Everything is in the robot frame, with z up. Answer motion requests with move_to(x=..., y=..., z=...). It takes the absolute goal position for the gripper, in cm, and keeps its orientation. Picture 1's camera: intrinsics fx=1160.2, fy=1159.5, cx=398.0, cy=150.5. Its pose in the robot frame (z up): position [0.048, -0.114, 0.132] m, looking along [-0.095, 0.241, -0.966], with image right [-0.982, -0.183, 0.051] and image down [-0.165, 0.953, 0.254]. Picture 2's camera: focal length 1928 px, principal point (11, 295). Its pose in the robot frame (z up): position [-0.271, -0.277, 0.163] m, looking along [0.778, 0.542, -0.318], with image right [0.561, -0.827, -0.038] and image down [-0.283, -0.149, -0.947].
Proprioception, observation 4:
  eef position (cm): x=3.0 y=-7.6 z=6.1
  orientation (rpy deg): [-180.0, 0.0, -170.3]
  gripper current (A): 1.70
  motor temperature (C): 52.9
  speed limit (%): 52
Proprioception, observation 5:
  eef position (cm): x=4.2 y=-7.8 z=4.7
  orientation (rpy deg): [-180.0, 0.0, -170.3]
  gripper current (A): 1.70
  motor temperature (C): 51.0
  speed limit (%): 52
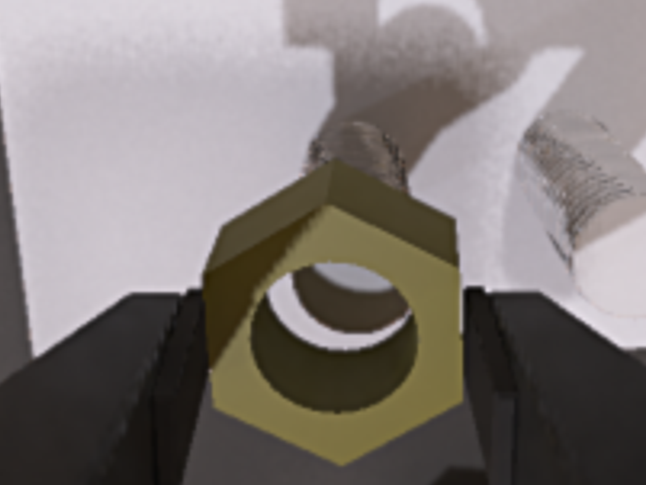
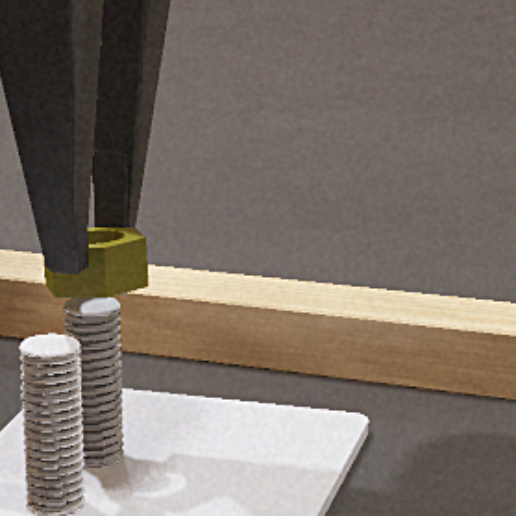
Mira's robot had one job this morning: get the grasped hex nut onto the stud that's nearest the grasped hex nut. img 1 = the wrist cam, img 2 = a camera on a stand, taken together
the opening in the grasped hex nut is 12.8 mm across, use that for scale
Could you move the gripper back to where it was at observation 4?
move_to(x=3.0, y=-7.6, z=6.1)

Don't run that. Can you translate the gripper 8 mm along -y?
move_to(x=4.2, y=-8.6, z=4.7)
